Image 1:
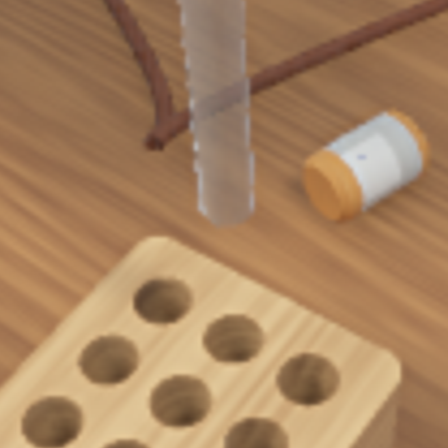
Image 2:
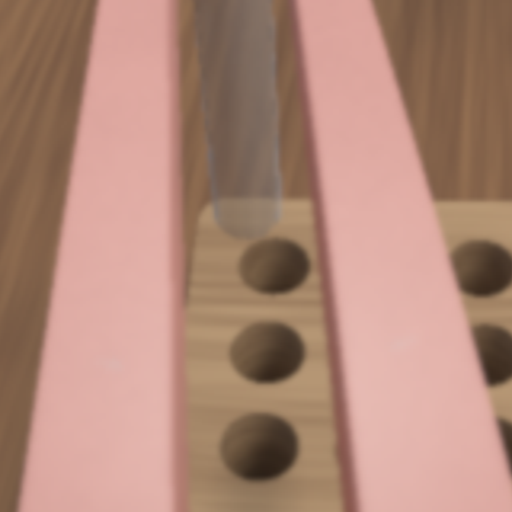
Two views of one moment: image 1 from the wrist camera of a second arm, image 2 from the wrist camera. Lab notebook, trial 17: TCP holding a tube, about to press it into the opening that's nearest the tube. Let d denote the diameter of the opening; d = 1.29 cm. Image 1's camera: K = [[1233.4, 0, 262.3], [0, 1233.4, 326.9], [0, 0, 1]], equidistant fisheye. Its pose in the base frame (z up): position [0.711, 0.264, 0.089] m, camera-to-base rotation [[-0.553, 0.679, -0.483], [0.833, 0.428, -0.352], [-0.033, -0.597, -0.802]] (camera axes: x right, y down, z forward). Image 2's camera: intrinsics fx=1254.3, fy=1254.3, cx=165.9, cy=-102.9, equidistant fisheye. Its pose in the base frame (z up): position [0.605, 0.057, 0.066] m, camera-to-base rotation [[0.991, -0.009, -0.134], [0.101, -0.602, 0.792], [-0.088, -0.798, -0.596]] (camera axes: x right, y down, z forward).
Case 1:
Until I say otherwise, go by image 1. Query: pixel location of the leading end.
[227, 209]
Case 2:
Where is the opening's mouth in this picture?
[233, 338]
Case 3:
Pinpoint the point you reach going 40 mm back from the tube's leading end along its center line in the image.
[214, 40]
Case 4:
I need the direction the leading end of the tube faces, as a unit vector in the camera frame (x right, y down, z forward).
[0.03, 0.60, 0.80]
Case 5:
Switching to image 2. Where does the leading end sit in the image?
[247, 215]
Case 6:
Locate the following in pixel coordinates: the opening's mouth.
[267, 352]
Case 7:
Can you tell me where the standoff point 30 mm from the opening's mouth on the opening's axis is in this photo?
[262, 246]
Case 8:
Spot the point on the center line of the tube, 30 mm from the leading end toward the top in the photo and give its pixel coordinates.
[237, 70]
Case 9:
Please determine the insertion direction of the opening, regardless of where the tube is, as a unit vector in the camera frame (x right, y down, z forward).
[0.09, 0.80, 0.60]
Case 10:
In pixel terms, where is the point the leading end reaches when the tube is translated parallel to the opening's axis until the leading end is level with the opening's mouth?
[256, 353]
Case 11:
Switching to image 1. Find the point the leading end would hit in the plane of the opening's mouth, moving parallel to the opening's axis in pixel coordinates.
[237, 332]
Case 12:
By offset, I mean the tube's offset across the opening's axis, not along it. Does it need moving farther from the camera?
No.
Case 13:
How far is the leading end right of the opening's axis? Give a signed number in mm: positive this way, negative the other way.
0.9
